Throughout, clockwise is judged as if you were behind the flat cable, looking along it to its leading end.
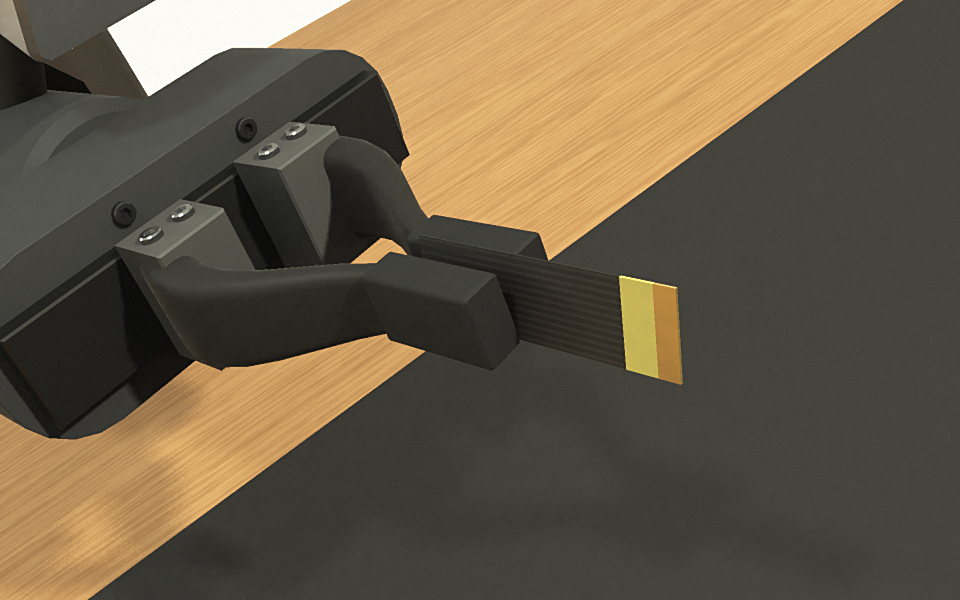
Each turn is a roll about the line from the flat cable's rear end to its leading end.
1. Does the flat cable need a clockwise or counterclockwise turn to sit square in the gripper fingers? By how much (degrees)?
16° clockwise
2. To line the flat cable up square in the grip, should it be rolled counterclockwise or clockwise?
Clockwise
